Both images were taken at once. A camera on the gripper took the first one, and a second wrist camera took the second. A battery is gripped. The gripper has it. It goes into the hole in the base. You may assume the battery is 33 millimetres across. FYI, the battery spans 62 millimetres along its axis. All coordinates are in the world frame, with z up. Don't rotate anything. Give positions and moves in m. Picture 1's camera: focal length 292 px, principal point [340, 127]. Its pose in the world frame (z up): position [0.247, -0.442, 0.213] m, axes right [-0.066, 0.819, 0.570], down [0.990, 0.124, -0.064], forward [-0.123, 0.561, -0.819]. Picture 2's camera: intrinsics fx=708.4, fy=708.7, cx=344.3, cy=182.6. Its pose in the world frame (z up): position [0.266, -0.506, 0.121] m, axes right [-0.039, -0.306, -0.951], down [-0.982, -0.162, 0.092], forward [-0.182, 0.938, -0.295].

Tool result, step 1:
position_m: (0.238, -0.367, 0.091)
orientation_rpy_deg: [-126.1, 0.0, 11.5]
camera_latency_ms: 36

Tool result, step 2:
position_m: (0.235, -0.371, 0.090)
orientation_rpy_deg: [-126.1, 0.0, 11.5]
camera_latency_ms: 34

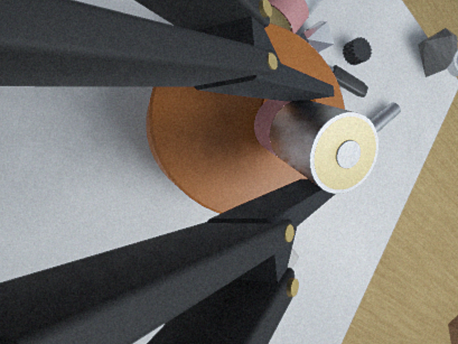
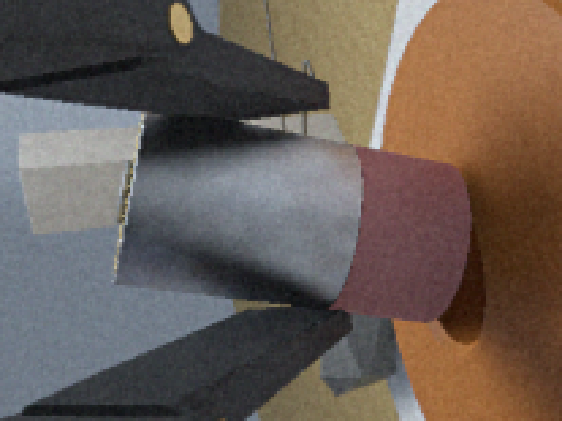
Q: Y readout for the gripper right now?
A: -0.371 m

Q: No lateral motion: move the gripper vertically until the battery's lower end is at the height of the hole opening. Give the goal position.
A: (0.235, -0.371, 0.085)

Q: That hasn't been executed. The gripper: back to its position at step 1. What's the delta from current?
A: (0.003, 0.004, 0.001)
